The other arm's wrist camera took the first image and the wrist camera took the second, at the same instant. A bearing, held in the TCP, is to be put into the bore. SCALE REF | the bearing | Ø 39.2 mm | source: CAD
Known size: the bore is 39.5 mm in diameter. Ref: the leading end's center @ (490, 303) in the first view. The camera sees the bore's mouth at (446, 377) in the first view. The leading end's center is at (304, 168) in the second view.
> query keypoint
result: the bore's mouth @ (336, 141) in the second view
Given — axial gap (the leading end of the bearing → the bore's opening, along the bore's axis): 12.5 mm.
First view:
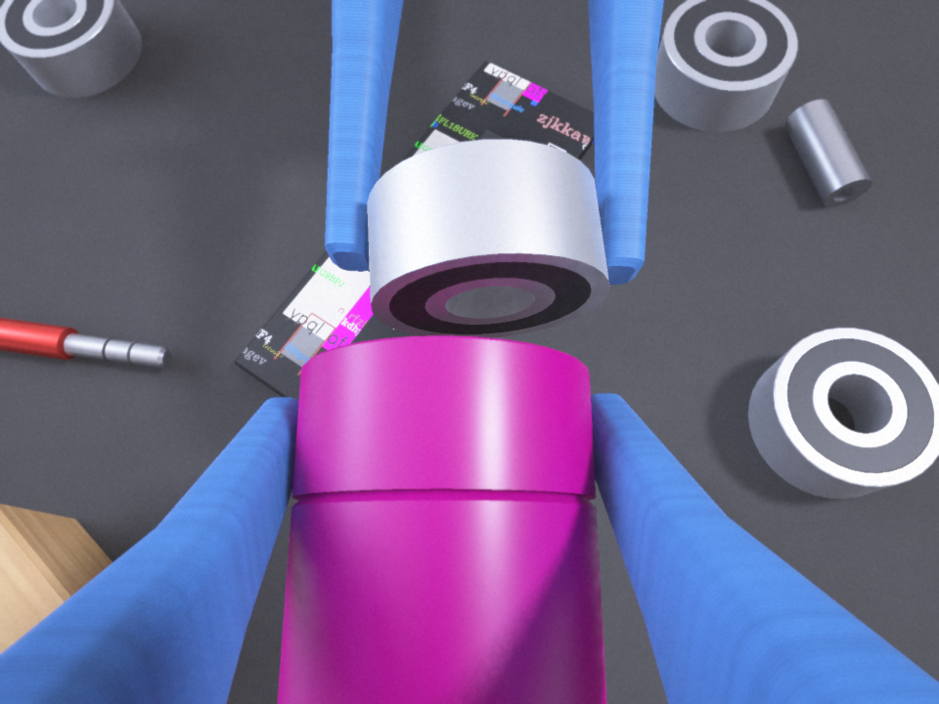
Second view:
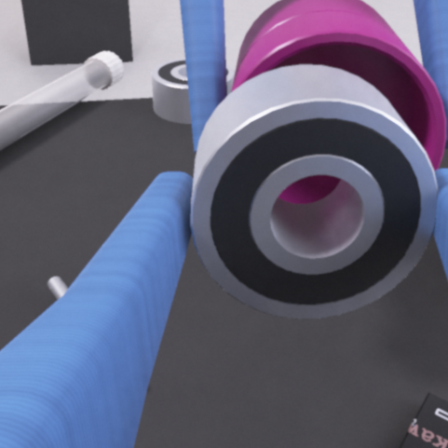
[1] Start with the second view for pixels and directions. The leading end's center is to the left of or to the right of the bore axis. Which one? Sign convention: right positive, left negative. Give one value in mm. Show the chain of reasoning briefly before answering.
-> Leading end at (304, 168), bore at (336, 141)
Gap along the axis ≈ 12.5 mm
Pushed straight in, it lands at (301, 141)
Its miss has a component of 35.0 px left
Scale that way ≈ 4.95 px/mm
Offset = 35.0 / 4.95 = 7.1 mm
So: -7.1

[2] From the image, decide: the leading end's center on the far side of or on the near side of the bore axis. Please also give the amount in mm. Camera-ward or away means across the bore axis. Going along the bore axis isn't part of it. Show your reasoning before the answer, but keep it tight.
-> The second view: leading end at (304, 168), bore at (336, 141)
The first view: leading end at (490, 303), bore at (446, 377)
Let g be the gap along the axis, d the offset away from the second view's camera, and s the offset to the right in the second view
s ≈ -7.1 mm
In the second view it looks 3.4 mm out along the axis: 0.39 g + 0.92 d + 0.06 s = 3.4
In the first view it looks 12.3 mm out along the axis: 0.97 g - 0.24 d + 0.03 s = 12.3
Solving: g = 12.6 mm, d = -1.2 mm
So: near side, 1.2 mm

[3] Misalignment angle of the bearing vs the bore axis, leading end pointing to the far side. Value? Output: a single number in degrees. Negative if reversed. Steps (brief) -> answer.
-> If it were straight, the bearing would be seen about 25° from end-on
It's seen about 26° from end-on
Its back end leans 26 - 25 = 1° to the far side, so its leading end points to the near side
So: -1
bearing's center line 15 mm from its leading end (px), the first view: (482, 221)
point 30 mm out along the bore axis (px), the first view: (447, 208)
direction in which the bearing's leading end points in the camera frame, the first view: [0.07, 0.96, -0.28]
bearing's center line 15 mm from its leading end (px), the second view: (315, 207)
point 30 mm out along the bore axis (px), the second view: (354, 213)
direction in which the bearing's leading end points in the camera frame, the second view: [-0.14, -0.37, 0.92]
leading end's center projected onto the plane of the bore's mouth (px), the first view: (490, 376)
